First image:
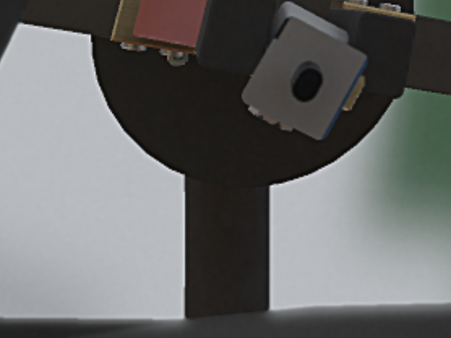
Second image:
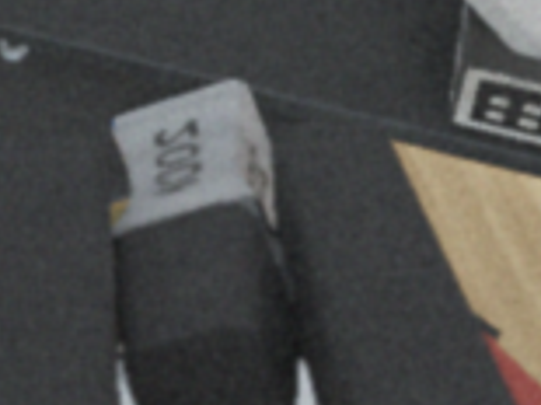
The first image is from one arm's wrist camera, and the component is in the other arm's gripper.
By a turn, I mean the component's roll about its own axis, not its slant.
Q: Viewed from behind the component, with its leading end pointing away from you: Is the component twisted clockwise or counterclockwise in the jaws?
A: Counterclockwise

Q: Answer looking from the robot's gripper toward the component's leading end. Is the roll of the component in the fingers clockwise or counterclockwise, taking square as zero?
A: Counterclockwise

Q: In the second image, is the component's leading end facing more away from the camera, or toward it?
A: Away
